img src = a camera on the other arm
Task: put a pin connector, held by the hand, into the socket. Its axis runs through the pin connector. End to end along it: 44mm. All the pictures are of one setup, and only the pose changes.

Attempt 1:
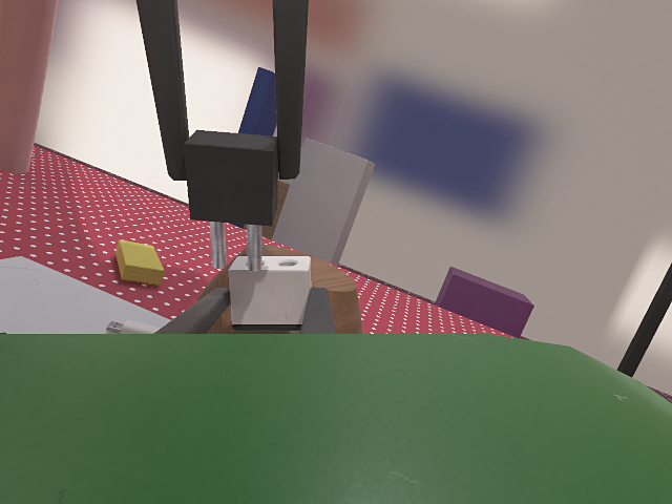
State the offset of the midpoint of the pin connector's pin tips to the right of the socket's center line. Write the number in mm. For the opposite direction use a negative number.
-11.8
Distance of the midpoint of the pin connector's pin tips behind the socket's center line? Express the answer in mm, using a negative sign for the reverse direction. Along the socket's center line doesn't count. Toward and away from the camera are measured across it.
-10.4
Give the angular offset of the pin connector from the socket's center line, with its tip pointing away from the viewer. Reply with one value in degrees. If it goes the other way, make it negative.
+15
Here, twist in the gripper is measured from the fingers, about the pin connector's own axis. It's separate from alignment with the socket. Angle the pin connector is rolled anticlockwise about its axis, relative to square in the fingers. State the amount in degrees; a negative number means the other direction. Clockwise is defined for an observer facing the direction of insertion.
-5
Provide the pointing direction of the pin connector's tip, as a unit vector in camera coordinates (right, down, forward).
[-0.08, 0.86, 0.51]

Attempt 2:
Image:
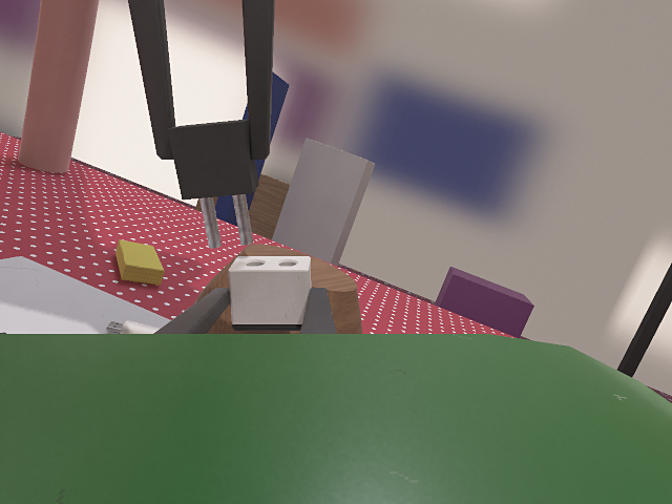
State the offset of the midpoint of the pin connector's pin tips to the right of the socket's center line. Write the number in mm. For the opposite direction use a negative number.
-14.2
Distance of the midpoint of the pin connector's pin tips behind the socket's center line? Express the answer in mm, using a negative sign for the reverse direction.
+7.9
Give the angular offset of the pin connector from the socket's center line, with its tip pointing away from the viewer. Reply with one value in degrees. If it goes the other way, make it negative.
+1
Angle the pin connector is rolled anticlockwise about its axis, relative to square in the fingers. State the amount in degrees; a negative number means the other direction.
0
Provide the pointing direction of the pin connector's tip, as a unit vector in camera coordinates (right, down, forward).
[0.09, 0.94, 0.33]
